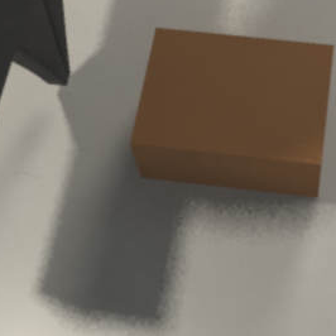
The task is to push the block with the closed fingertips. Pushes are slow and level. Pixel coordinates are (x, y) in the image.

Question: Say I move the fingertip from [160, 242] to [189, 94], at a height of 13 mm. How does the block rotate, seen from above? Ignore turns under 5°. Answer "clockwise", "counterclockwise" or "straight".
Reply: clockwise

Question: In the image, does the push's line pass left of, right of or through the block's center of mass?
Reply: Left of it

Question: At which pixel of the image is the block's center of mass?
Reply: [236, 112]

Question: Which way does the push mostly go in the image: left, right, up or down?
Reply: up
